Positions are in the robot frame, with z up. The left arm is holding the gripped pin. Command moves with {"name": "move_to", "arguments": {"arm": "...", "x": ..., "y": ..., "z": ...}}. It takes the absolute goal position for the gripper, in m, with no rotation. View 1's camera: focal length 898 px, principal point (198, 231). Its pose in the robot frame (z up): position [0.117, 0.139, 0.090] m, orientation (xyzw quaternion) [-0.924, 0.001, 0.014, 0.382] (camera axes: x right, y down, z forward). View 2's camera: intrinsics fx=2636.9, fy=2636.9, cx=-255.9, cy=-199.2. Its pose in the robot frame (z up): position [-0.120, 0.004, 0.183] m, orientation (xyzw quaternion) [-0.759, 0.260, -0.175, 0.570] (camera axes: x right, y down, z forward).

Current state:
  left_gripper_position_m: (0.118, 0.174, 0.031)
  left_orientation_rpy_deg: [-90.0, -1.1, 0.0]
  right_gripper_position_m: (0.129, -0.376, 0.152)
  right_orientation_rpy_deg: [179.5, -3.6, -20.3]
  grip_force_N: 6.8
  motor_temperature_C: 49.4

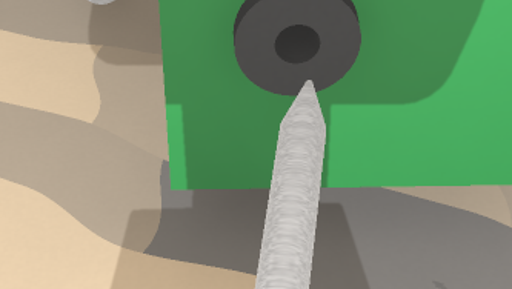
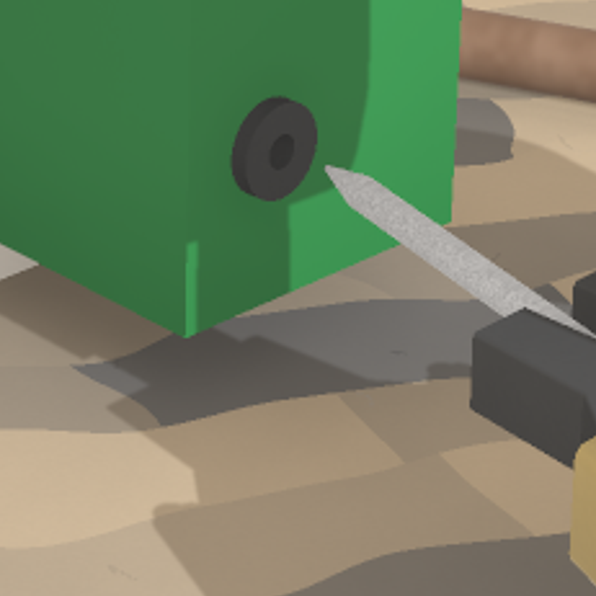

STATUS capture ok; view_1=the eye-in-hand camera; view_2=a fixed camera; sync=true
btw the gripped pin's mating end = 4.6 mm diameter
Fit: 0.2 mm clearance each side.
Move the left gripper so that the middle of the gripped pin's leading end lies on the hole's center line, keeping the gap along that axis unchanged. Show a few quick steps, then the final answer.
Now at (0.118, 0.174, 0.031)
Move by (-0.001, 0.000, 0.000)
x: 0.118 - 0.001 = 0.117
y: 0.174 + 0.000 = 0.174
z: 0.031 + 0.000 = 0.031
Answer: {"name": "move_to", "arguments": {"arm": "left", "x": 0.117, "y": 0.174, "z": 0.031}}
